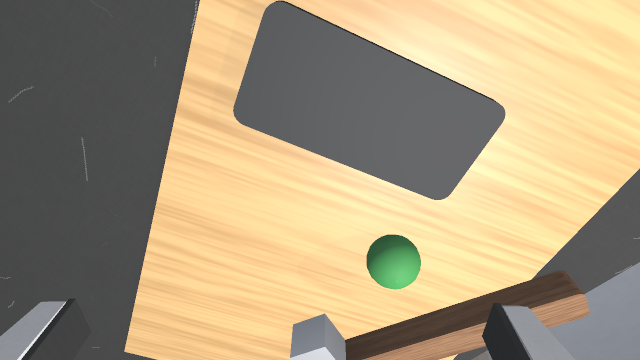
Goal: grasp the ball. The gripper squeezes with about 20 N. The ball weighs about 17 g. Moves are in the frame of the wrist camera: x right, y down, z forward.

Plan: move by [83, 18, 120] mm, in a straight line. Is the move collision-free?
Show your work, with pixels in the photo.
Path of the gripper's tip: [284, 316] to [440, 271]
Height above the table: 144 mm to 48 mm
Nothing is in the way.
Answer: Yes

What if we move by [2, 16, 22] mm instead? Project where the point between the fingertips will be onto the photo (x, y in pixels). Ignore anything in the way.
[297, 340]

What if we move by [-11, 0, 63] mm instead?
[274, 263]

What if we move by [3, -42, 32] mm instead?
[303, 165]

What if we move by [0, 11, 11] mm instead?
[288, 340]

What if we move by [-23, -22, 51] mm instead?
[241, 217]

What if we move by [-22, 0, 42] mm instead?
[238, 275]
